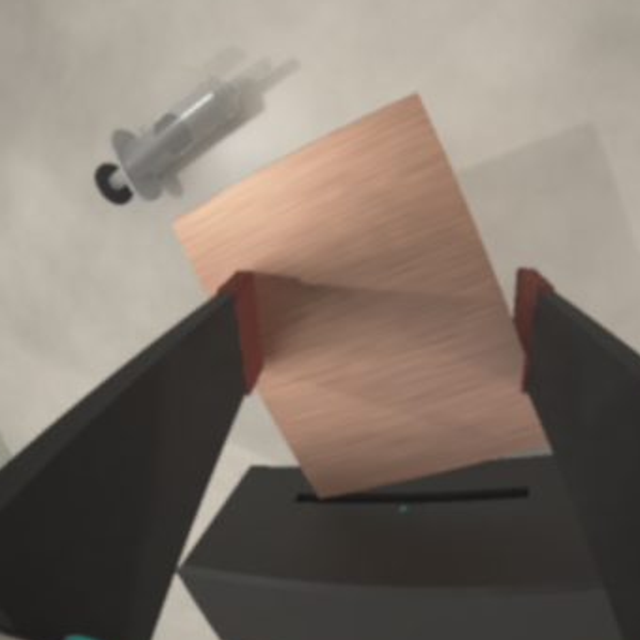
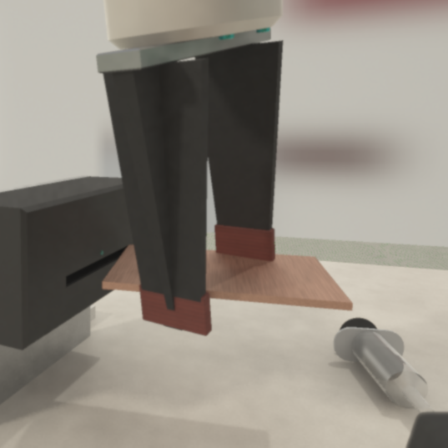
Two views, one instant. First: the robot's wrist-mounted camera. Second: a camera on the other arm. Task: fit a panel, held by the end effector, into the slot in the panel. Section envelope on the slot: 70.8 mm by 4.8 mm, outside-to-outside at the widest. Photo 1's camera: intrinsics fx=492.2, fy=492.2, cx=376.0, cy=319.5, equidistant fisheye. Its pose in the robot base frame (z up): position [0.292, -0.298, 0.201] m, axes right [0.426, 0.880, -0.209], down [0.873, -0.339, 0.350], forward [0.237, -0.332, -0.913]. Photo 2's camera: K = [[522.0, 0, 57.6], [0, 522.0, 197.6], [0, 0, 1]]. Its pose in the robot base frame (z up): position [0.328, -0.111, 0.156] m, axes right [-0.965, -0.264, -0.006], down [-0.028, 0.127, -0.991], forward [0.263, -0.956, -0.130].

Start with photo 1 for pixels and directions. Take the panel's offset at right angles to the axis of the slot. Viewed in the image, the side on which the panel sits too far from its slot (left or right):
Right
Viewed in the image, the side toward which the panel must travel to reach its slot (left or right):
Left
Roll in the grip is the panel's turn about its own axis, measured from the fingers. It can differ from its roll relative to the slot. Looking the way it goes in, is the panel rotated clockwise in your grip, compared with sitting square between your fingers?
Yes
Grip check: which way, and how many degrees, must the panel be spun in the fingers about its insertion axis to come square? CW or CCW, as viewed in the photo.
CCW 13°
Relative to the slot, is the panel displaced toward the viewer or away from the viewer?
Toward the viewer
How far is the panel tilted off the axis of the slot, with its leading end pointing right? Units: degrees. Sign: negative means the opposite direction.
13
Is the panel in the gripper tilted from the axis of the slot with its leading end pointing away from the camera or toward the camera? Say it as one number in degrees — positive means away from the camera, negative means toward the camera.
-4
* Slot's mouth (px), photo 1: (406, 498)
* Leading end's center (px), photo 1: (429, 472)
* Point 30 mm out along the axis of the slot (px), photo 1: (388, 411)
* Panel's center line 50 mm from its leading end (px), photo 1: (350, 307)
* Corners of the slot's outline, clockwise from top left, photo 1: (298, 492), (528, 486), (529, 497), (293, 502)
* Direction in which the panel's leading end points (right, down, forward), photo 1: [0.41, 0.88, 0.23]
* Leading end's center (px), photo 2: (117, 263)
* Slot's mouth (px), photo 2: (101, 263)
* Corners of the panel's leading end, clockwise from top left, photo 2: (128, 244), (128, 250), (102, 288), (102, 281)
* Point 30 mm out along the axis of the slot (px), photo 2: (161, 271)
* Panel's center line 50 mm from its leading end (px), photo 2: (232, 272)
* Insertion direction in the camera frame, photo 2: [-0.87, -0.06, 0.50]
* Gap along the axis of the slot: 12.0 mm
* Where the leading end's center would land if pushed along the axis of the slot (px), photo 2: (93, 260)
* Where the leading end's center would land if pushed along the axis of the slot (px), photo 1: (434, 504)
